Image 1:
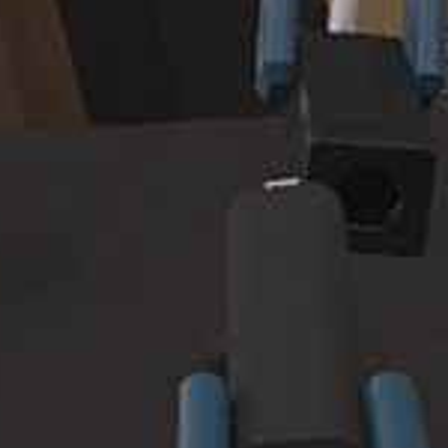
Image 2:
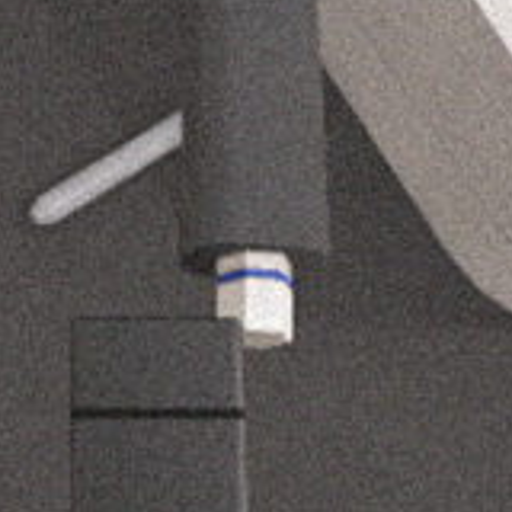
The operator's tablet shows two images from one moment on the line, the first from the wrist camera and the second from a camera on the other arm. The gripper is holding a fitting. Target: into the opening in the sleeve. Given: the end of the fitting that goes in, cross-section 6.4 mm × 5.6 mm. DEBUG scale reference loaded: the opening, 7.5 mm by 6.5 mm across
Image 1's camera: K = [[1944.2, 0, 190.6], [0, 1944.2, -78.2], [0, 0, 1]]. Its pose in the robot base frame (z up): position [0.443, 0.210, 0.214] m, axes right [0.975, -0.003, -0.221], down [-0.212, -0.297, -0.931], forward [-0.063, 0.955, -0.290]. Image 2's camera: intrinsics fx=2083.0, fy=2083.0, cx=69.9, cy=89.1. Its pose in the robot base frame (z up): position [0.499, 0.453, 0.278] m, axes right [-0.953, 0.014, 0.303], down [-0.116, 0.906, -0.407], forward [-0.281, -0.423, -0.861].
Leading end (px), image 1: (285, 204)
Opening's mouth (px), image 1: (366, 199)
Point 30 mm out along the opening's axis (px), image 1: (392, 327)
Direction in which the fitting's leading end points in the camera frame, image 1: [0.02, -0.25, 0.97]
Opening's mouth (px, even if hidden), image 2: (153, 336)
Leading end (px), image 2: (255, 338)
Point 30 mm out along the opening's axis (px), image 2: (148, 7)
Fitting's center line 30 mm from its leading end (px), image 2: (249, 11)
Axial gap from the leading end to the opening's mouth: 0 mm
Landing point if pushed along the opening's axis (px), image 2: (255, 341)
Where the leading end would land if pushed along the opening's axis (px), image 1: (285, 203)
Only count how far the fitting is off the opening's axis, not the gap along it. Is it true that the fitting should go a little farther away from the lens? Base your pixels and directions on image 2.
No
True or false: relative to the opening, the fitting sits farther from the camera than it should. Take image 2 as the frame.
True
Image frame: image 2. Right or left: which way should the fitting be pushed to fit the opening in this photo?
It should be pushed to the left.
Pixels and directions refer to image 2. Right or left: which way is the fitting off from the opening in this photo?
It's off to the right.
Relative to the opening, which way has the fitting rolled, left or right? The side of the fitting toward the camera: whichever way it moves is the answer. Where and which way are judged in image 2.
Right
